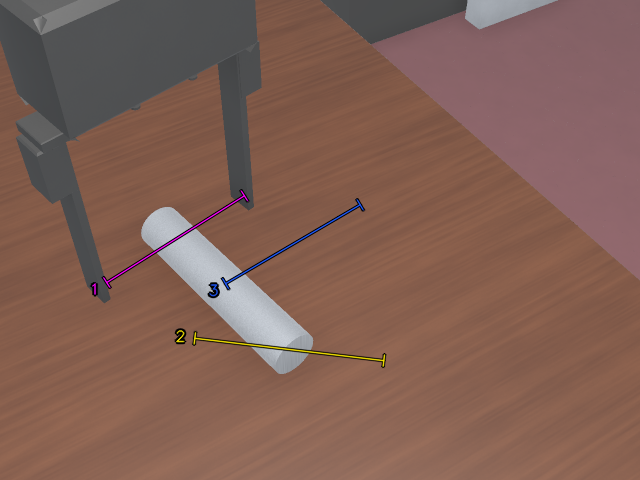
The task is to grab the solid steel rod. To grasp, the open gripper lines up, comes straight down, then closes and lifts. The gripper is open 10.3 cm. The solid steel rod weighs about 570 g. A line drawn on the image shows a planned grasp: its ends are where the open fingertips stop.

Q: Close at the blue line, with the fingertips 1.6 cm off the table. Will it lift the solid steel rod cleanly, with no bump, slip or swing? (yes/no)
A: no
